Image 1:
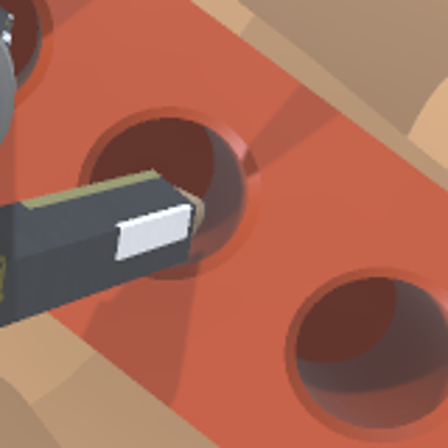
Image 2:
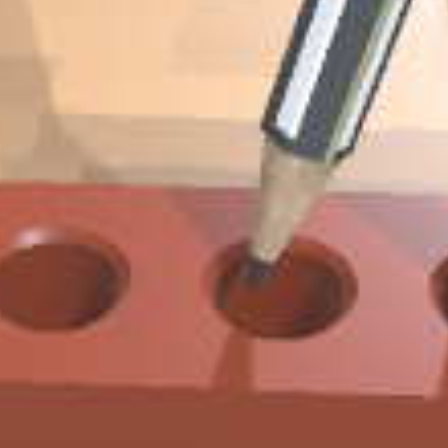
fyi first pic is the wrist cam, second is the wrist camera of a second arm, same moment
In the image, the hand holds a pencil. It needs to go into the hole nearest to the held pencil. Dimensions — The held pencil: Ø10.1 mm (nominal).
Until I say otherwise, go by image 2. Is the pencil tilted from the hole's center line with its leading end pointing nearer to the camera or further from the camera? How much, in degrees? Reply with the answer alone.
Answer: 13 deg nearer

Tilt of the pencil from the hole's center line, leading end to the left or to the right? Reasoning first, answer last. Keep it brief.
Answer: Leading end at x=250, y=289
30 mm back along its center line: x=346, y=32
If it were straight, that would be at x=259, y=52
The difference has a component of 86.2 px to the right
At about 10.39 px/mm, that's 86.2 / 10.39 = 8.3 mm
Its rear end leans asin(8.3 / 30) = 16° that way, so its leading end points to the left
Final answer: Left

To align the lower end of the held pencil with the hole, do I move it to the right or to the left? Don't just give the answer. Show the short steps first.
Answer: Leading end at x=250, y=289, hole at x=279, y=286
Gap along the axis ≈ 0.3 mm
Pushed straight in, it lands at x=250, y=291
Its miss has a component of 29.3 px to the left
Scale that way ≈ 9.1 px/mm
Offset = 29.3 / 9.1 = 3.2 mm
Final answer: Right

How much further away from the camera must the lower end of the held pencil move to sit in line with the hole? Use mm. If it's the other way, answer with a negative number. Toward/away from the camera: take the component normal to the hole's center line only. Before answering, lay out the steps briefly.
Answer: Leading end at x=250, y=289, hole at x=279, y=286
Gap along the axis ≈ 0.3 mm
Pushed straight in, it lands at x=250, y=291
Its miss has a component of 6.9 px nearer to the camera
Scale that way ≈ 6.2 px/mm
Offset = 6.9 / 6.2 = 1.1 mm
Final answer: 1.1
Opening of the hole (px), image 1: x=168, y=193
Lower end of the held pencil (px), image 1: x=202, y=206
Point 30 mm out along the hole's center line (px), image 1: x=192, y=228
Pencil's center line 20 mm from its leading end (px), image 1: x=137, y=225
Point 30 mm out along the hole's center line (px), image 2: x=293, y=49
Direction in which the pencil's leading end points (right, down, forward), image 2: [-0.28, 0.73, 0.62]
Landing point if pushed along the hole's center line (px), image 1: x=202, y=205
